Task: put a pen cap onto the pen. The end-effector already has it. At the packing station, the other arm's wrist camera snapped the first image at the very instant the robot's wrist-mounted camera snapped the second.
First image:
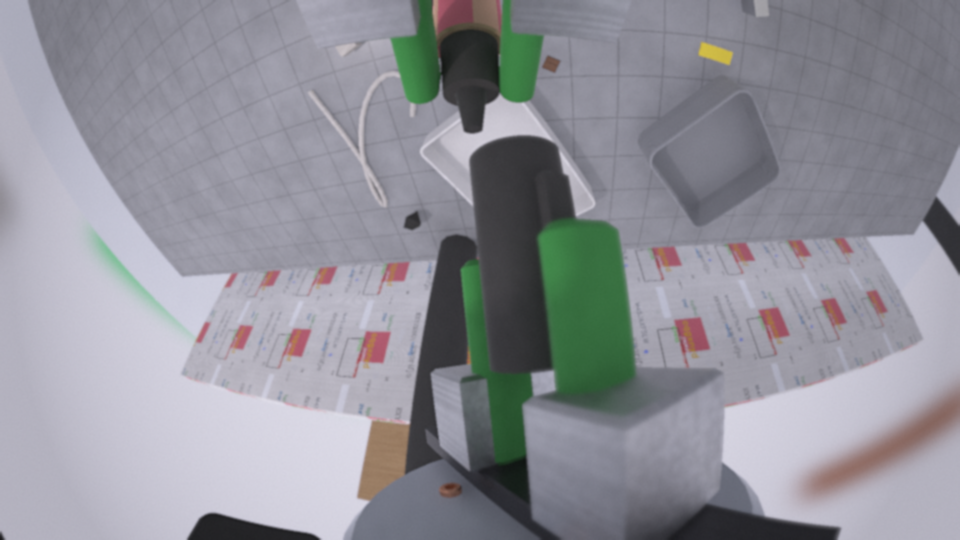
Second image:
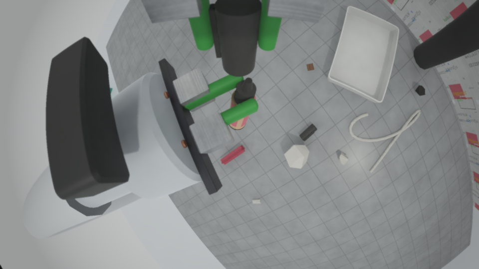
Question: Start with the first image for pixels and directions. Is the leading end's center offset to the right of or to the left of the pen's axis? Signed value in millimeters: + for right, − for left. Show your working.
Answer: Leading end at [514, 156], pen at [473, 129]
Gap along the axis ≈ 8.3 mm
Pushed straight on, it lands at [510, 120]
Its miss has a component of 38.4 px right
Scale that way ≈ 4.73 px/mm
Offset = 38.4 / 4.73 = 8.1 mm
So: 8.1
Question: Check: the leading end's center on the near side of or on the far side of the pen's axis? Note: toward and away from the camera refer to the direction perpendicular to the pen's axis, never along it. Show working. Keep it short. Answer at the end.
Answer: The first image: leading end at [514, 156], pen at [473, 129]
The second image: leading end at [238, 64], pen at [248, 80]
Let g be the gap along the axis, d the offset away from the first image's camera, and s the offset to the right in the first image
s ≈ 8.1 mm
In the first image it looks 5.8 mm out along the axis: 0.9 g + 0.43 d - 0.03 s = 5.8
In the second image it looks -8.1 mm across the axis (right is positive): 0.73 d - 0.69 s = -8.1
Solving: g = 8.4 mm, d = -3.4 mm
So: near side
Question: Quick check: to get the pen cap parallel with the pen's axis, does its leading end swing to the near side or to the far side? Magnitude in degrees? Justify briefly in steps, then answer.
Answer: Leading end at [514, 156]
30 mm back along its center line: [534, 308]
If it were straight, that would be at [524, 308]
The difference has a component of 1.7 px to the near side
At about 0.6 px/mm, that's 1.7 / 0.6 = 2.8 mm
Its tail end leans asin(2.8 / 30) = 5° that way, so its leading end points to the far side
So: near side, 5°
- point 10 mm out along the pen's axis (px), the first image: [475, 172]
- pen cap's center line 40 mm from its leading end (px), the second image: [238, 4]
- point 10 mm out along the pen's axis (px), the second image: [251, 70]
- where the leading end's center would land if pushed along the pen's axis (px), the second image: [237, 72]
